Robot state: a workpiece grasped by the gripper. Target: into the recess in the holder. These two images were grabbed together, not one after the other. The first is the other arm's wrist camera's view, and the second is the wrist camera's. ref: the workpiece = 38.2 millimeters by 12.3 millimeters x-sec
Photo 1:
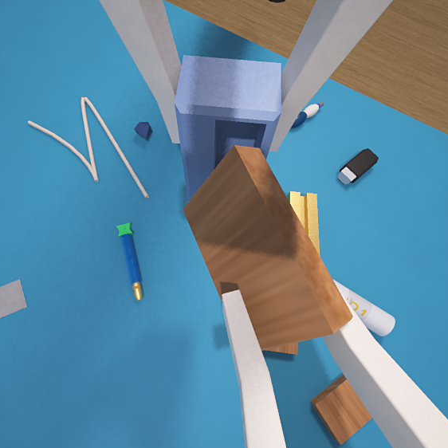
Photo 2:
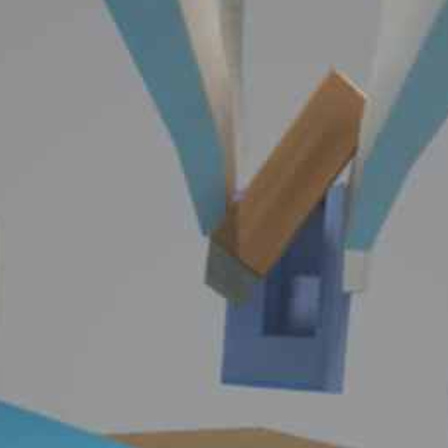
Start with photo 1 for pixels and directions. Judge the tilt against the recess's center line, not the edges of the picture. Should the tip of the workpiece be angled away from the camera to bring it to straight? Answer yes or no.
yes
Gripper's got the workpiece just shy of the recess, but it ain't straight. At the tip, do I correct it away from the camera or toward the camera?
Away
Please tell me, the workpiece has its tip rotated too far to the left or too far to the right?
Too far to the left.
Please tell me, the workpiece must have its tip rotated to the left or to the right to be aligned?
To the right.
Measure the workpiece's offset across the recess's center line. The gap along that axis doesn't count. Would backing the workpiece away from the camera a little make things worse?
No
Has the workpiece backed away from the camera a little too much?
No
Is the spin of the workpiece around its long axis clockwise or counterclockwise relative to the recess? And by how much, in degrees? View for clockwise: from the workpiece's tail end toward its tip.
32.1 degrees clockwise
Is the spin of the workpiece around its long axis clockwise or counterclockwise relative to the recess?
clockwise
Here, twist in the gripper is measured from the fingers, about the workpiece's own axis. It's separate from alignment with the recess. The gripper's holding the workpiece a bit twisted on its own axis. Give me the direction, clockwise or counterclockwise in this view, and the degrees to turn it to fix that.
Counterclockwise, 31.6°
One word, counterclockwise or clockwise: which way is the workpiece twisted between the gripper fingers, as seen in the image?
clockwise
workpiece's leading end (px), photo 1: [216, 180]
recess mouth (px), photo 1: [234, 162]
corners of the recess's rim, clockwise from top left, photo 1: [215, 119], [266, 124], [248, 192], [212, 189]
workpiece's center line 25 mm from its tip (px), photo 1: [243, 236]
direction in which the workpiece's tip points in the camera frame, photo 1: [-0.39, -0.88, 0.28]
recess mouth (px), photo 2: [293, 265]
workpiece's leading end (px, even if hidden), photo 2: [259, 242]
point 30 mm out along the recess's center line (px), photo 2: [257, 236]
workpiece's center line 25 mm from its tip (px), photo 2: [271, 222]
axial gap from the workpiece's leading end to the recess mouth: 11.8 mm
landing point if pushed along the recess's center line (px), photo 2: [273, 253]
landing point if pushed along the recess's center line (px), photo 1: [218, 155]
